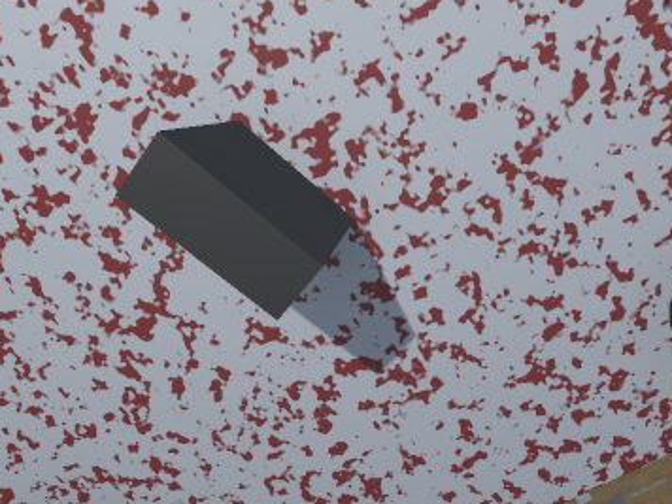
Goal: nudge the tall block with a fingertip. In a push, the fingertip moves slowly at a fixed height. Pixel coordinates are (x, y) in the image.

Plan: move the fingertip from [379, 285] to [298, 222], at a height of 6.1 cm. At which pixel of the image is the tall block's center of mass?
[256, 209]

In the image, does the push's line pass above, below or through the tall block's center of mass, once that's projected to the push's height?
Above it

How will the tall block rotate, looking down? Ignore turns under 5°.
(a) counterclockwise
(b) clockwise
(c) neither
a
